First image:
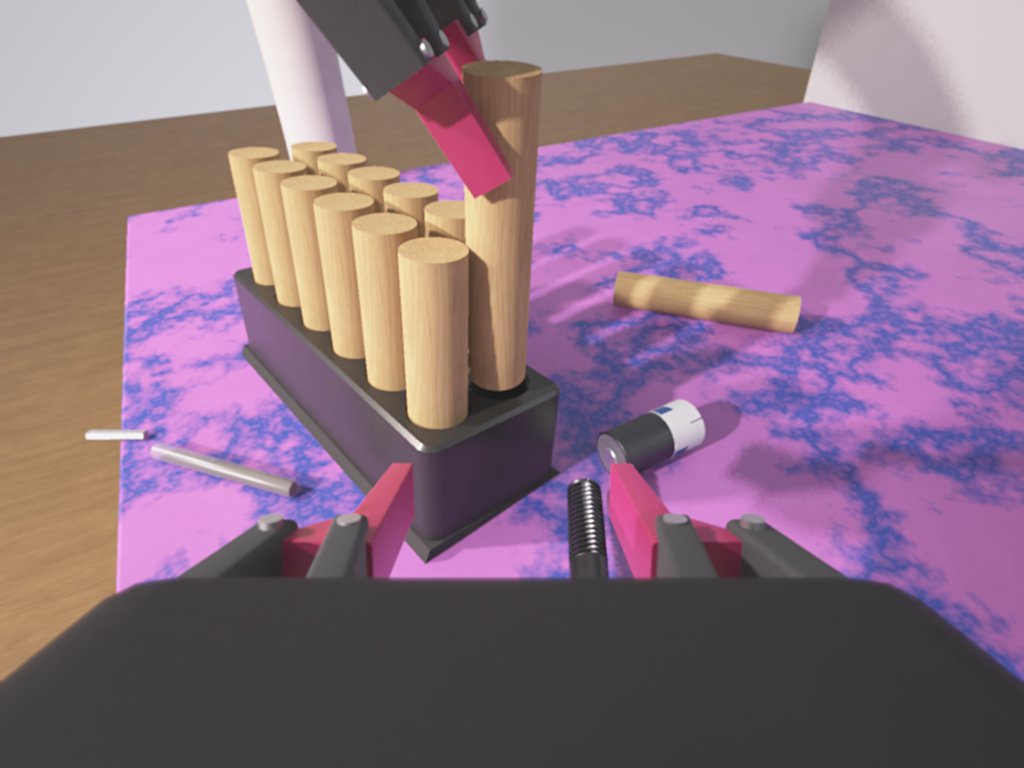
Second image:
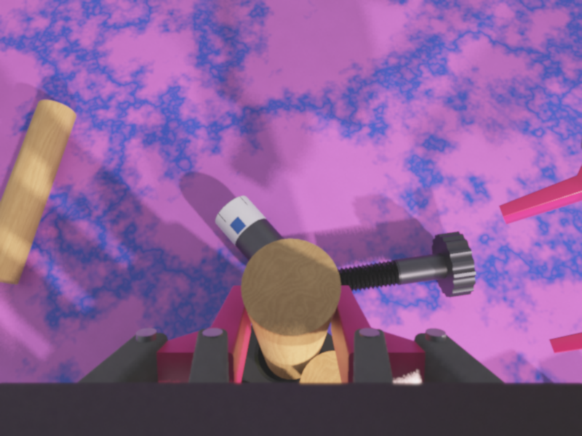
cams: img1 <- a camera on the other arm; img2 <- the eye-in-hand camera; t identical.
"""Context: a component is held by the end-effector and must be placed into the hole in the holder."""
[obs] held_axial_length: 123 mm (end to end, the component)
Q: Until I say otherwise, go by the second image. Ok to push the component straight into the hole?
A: Not yet. Tilt the component's back end 5.7° left, pivoting on its leading end. Move the component 4.9 mm left. Then guide it straight in.
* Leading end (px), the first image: [497, 372]
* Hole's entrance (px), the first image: [499, 381]
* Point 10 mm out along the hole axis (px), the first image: [499, 363]
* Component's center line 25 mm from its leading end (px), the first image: [497, 325]
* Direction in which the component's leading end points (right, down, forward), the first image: [-0.03, 0.77, 0.64]
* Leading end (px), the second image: [290, 351]
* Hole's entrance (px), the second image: [282, 353]
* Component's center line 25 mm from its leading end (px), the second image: [290, 343]
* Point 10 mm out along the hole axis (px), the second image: [280, 351]
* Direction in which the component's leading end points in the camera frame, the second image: [0.00, 0.39, 0.92]
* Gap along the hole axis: 8.3 mm
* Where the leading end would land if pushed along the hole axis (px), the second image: [292, 354]
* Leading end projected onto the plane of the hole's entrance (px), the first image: [496, 387]
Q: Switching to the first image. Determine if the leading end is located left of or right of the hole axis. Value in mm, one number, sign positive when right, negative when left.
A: -1.1
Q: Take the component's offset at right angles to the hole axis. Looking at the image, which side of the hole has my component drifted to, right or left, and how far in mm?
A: Left, 1.1 mm
